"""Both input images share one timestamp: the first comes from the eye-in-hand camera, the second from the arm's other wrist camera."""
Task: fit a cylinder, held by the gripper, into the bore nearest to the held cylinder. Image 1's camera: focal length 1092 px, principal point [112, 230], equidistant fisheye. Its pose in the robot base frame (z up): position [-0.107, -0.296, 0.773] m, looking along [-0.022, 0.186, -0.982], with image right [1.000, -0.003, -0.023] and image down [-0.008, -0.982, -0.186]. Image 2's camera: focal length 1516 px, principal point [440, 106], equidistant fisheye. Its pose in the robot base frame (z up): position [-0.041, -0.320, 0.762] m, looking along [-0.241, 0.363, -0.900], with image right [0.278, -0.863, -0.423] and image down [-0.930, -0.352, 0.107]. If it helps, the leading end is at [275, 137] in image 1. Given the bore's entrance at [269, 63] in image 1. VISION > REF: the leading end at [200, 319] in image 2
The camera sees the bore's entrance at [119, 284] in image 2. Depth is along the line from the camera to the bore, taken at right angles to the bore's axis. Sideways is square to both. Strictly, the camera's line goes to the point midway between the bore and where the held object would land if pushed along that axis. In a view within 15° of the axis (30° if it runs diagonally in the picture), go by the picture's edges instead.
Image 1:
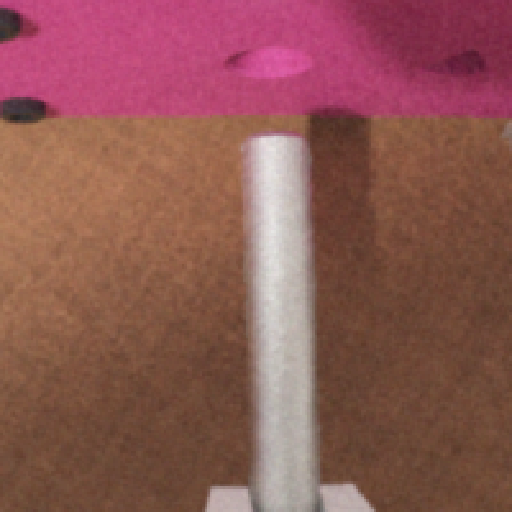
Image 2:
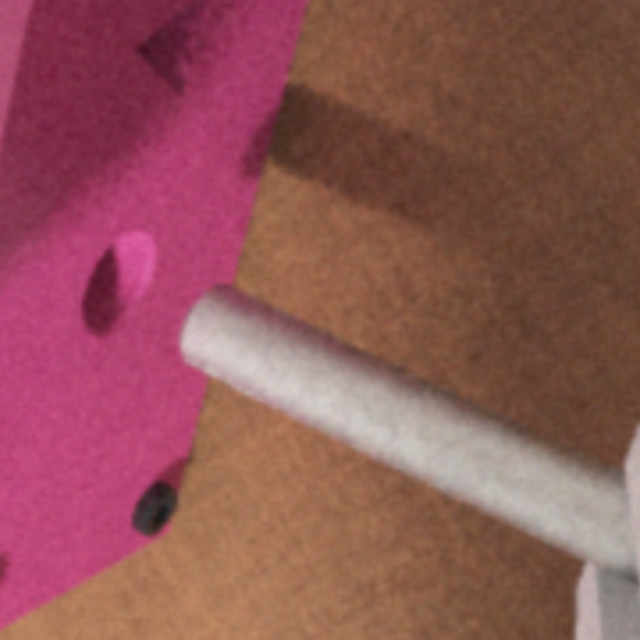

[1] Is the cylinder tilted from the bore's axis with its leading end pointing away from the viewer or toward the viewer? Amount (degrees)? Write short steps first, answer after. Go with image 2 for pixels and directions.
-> Leading end at [200, 319]
30 mm back along its center line: [525, 478]
If it were straight, that would be at [524, 479]
The difference has a component of 0.1 px away from the viewer
At about 2.92 px/mm, that's 0.1 / 2.92 = 0.0 mm
Its rear end leans asin(0.0 / 30) = 0° that way
Answer: 0°
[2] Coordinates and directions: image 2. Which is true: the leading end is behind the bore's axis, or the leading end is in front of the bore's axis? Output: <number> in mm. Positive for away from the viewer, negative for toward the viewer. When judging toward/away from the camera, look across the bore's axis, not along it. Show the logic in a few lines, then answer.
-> Image 2: leading end at [200, 319], bore at [119, 284]
Image 1: leading end at [275, 137], bore at [269, 63]
Let g be the gap along the axis, d the offset away from image 2's camera, and s the offset downward in image 2
s ≈ -0.5 mm
In image 2 it looks 7.2 mm out along the axis: 0.87 g + 0.49 d = 7.2
In image 1 it looks 0.3 mm across the axis (right is positive): -0.57 d - 0.82 s = 0.3
Solving: g = 8.2 mm, d = 0.2 mm
Answer: 0.2
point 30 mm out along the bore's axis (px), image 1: [278, 344]
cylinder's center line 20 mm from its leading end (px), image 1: [281, 326]
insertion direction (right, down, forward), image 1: [0.00, -0.98, 0.19]
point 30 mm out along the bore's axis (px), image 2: [427, 440]
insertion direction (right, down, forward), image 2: [-0.86, -0.35, 0.36]
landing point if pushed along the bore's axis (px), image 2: [123, 279]
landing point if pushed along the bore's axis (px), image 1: [271, 64]
